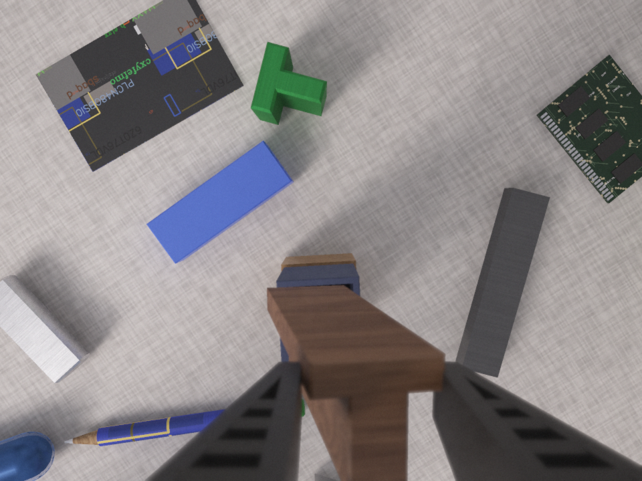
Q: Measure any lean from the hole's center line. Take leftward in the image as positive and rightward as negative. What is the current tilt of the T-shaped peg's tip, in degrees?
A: 11°
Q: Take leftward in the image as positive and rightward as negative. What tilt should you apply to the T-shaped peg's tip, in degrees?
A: -11°
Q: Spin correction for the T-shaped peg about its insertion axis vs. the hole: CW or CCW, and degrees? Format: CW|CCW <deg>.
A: CCW 3
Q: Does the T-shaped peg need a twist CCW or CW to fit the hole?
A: It needs a 3° twist CCW.
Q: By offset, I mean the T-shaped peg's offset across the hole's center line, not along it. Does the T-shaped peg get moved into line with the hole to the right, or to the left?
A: right
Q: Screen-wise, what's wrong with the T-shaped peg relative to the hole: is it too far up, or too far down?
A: It's too far up on the screen.
